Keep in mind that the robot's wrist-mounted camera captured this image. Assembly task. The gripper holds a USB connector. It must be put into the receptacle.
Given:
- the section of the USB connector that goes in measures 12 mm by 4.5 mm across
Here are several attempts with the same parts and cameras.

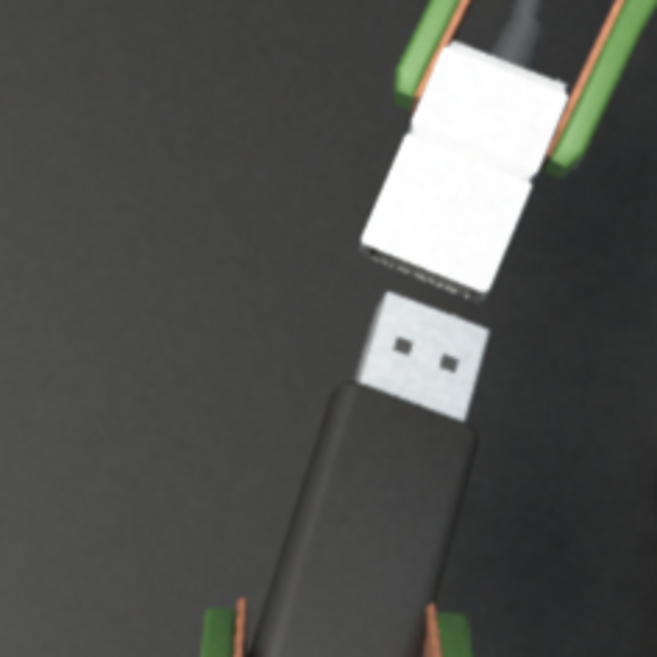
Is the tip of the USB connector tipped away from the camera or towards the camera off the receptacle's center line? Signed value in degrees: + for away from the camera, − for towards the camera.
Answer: 17.2

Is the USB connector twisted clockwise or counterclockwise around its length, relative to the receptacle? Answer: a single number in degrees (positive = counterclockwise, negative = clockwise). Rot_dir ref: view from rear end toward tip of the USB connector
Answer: -7.7

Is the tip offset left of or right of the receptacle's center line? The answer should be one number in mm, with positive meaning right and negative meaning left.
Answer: 3.0

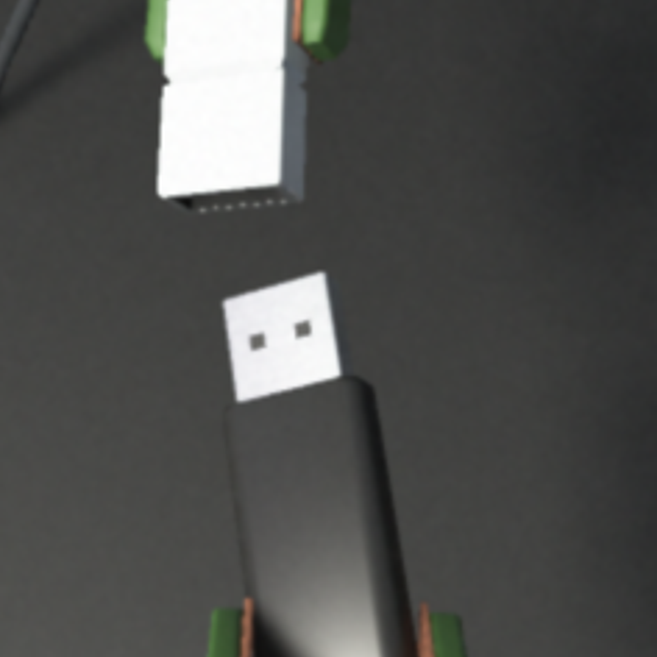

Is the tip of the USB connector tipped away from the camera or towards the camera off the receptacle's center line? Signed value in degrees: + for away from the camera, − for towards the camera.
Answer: 5.4

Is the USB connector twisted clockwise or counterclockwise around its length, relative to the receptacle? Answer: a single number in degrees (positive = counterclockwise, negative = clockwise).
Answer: 0.5

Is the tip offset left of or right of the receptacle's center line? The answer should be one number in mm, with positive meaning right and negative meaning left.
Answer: 5.9

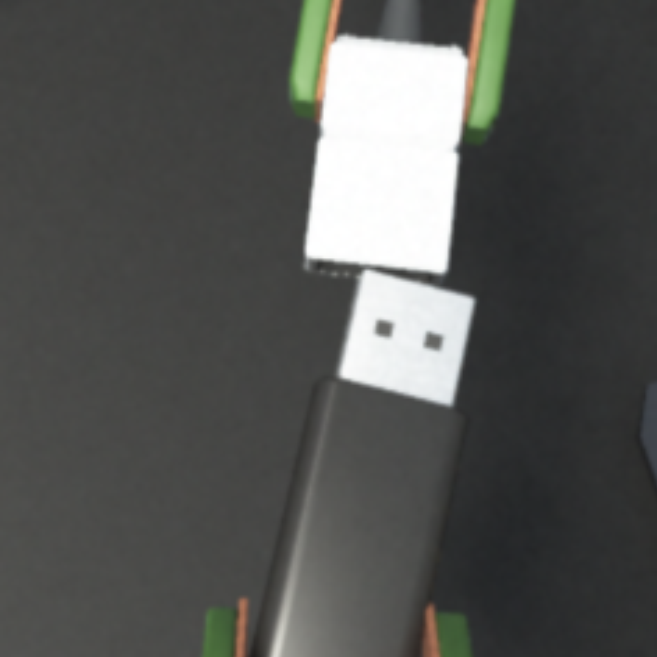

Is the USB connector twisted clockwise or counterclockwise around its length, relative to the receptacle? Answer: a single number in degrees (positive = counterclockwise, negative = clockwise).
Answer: -6.7

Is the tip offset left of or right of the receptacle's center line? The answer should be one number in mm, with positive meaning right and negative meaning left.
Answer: 4.6

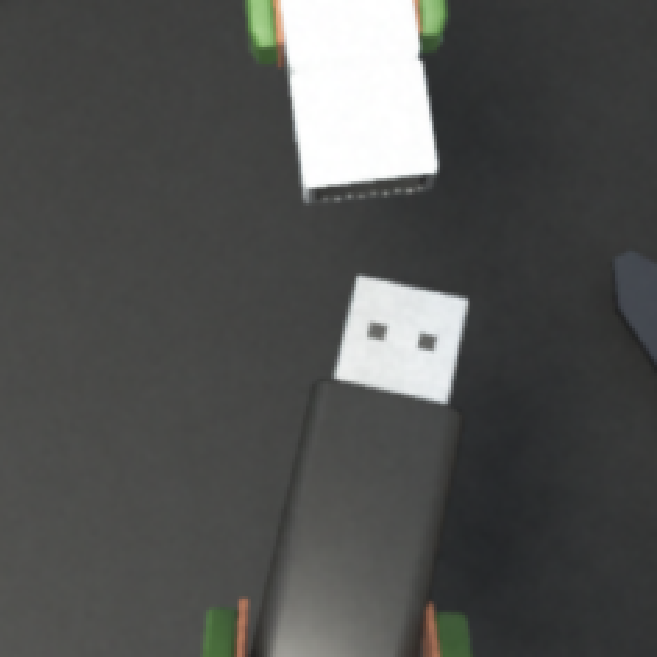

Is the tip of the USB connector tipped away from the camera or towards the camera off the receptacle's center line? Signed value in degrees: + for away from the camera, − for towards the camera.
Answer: 6.6

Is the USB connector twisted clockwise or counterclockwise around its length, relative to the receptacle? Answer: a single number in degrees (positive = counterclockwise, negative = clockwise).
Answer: 0.0

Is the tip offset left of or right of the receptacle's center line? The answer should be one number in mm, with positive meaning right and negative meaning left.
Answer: 2.8

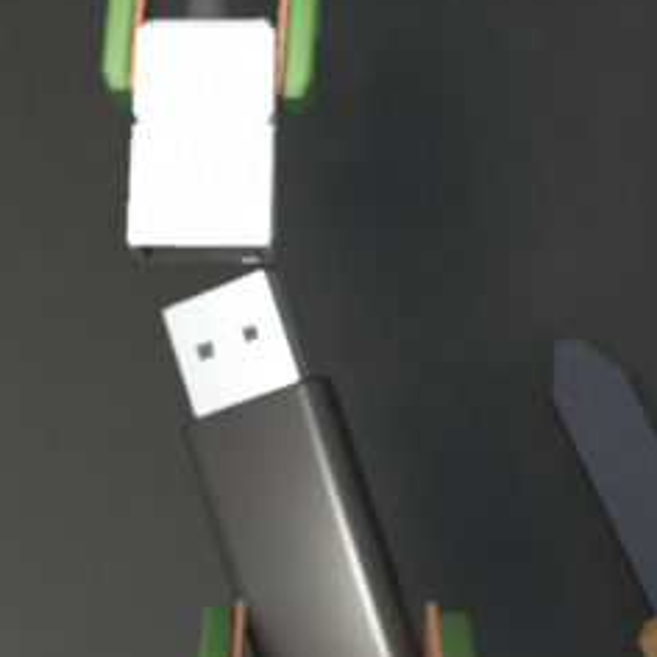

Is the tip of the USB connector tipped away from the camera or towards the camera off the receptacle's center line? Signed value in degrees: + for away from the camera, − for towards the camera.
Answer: -3.2

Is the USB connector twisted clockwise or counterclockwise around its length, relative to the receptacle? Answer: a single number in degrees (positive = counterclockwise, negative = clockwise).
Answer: 20.2

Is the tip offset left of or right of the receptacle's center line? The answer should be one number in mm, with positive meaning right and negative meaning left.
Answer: 2.0

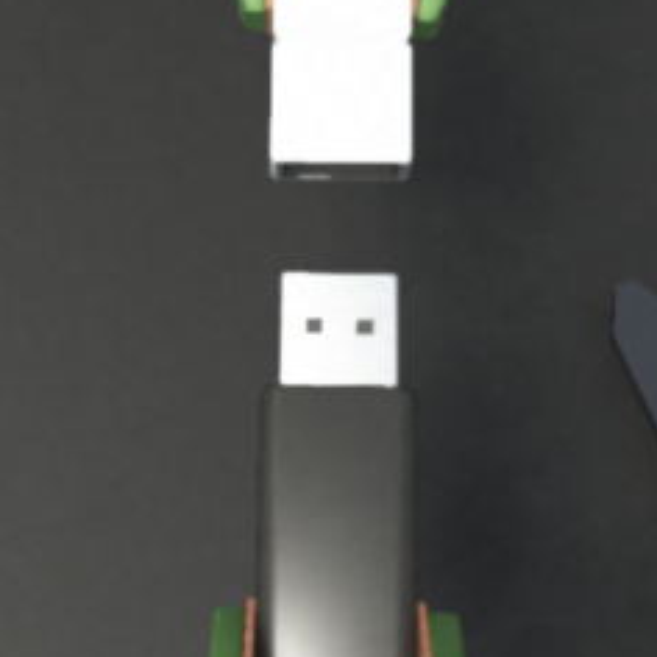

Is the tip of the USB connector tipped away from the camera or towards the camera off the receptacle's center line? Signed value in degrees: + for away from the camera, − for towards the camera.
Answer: 0.0

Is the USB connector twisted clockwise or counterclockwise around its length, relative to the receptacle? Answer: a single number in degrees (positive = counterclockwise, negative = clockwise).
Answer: 0.0

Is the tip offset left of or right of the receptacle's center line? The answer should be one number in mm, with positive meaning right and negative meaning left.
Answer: 0.0

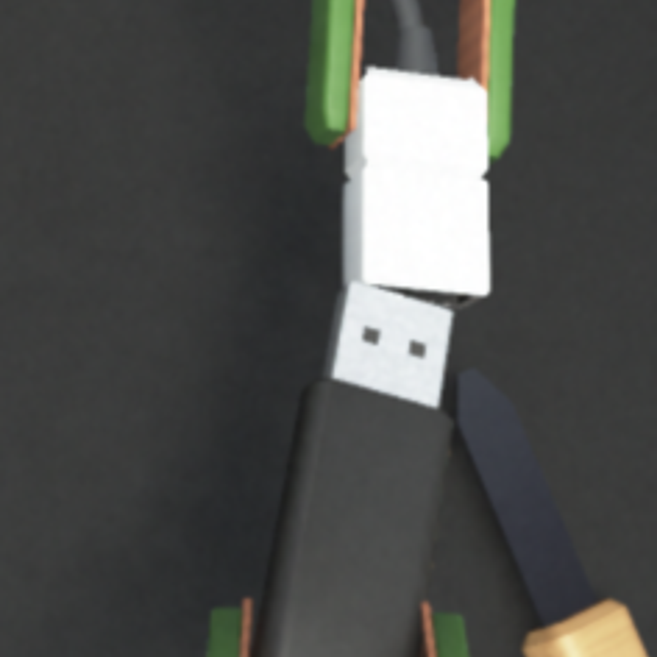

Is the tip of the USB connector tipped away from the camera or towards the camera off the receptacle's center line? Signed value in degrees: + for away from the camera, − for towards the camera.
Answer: 11.4

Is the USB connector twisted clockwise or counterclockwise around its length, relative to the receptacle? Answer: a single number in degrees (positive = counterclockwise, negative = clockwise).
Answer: 1.8

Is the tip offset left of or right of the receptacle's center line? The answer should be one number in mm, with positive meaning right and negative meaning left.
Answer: -2.3

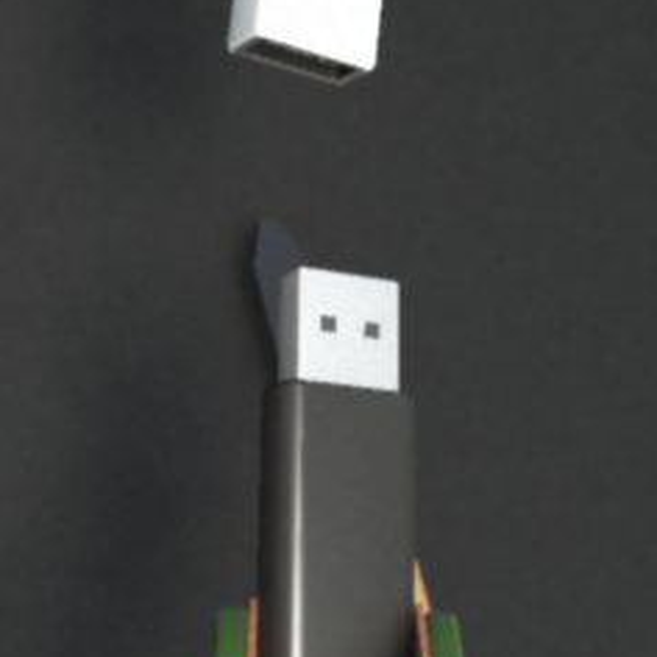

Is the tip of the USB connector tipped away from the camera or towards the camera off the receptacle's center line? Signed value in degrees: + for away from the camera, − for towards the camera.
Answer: 0.3

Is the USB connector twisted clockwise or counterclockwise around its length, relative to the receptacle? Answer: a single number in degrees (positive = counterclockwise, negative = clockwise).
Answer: 0.6

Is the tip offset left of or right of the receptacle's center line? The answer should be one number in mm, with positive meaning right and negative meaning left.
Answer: 6.7
